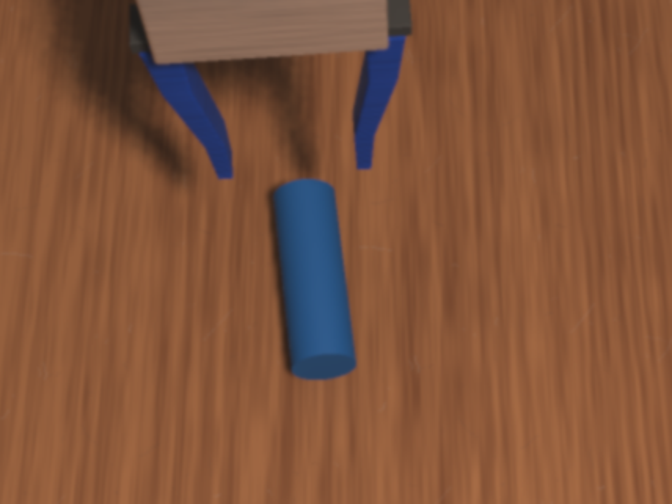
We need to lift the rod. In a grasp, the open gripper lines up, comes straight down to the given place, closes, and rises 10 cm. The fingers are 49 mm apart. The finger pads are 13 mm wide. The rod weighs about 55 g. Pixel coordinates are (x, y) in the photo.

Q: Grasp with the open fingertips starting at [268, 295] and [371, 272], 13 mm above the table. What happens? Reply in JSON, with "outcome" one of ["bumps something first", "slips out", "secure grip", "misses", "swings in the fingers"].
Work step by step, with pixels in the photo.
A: Way in: clear.
The fingers overlap it by 16 mm from their tips.
Width at the pads: 29 mm
Once gripped, the pads press on it about 5° from head-on.
Weight: about 55 g
Center of mass: [313, 278], 2 mm horizontally from the middle of where it's gripped
The pads can hold that.
Answer: {"outcome": "secure grip"}
